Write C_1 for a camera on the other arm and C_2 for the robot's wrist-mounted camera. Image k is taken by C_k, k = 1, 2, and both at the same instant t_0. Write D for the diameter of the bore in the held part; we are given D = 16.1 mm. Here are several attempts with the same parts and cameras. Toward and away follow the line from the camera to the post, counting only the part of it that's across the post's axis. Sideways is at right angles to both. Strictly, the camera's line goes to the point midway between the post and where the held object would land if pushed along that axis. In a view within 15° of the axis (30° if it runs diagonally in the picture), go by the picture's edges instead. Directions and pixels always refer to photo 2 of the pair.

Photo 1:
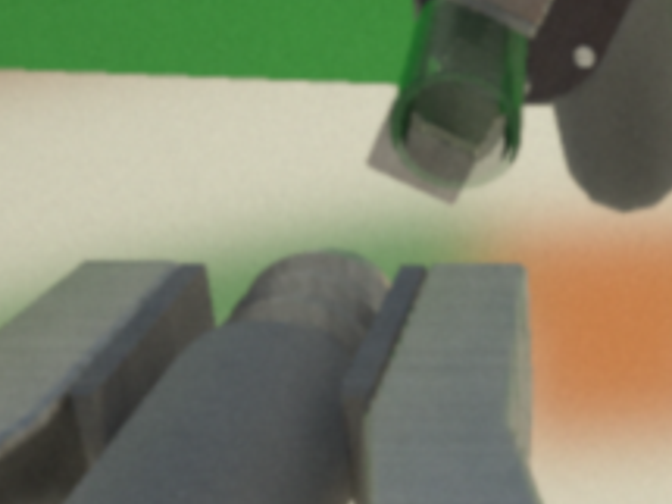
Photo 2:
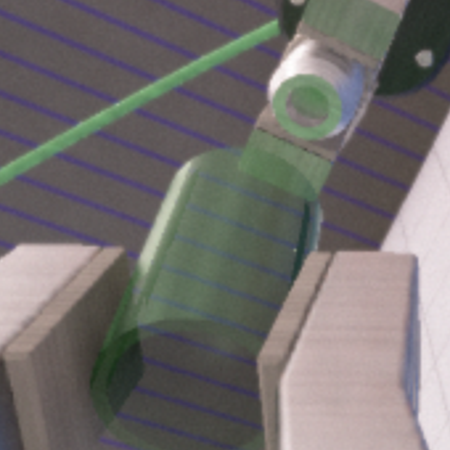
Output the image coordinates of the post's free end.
(307, 106)

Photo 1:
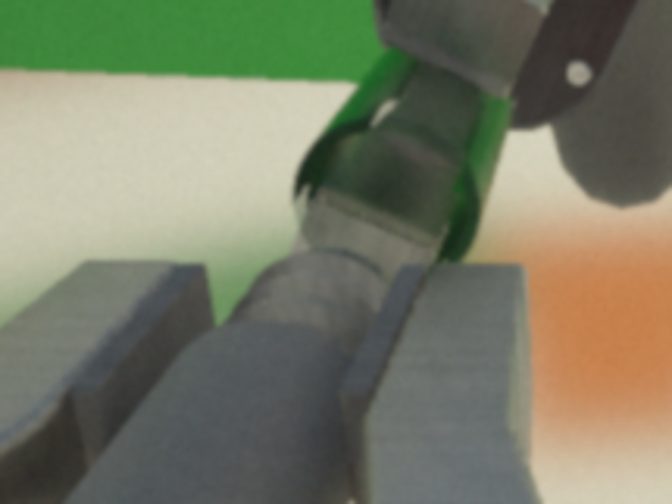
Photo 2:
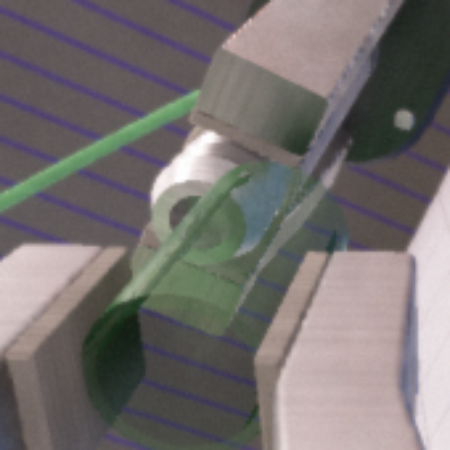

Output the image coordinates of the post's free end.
(199, 223)

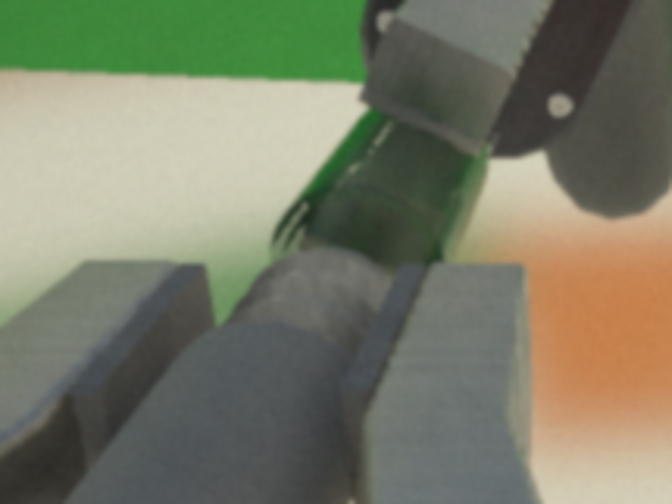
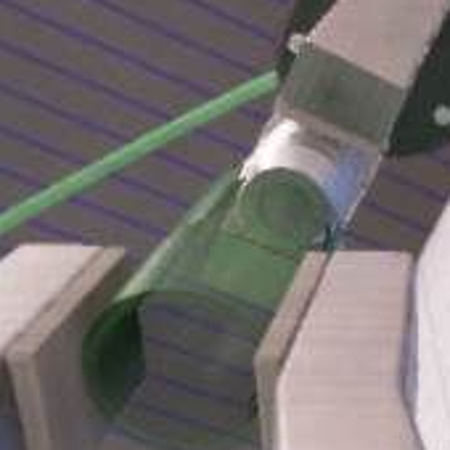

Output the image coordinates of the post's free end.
(284, 208)

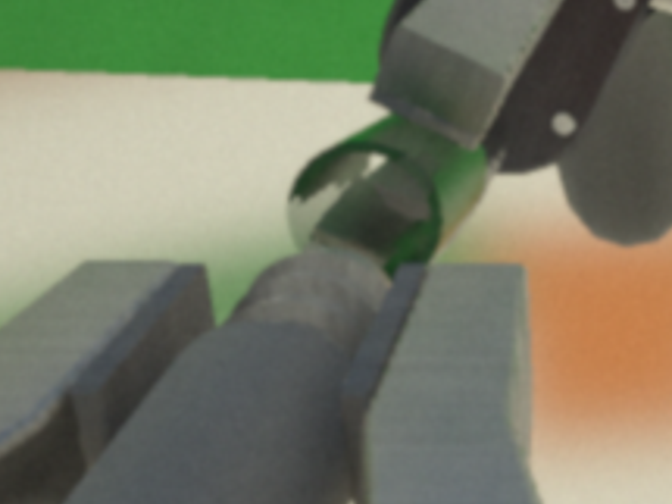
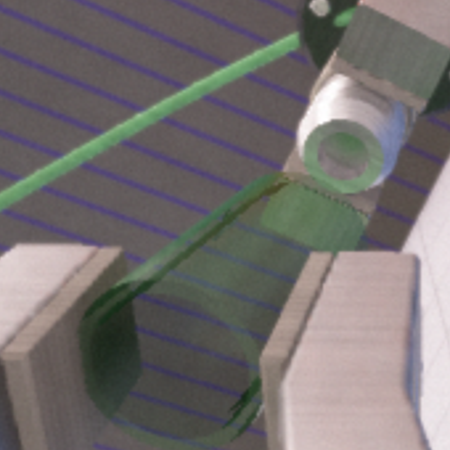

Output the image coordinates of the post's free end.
(343, 156)
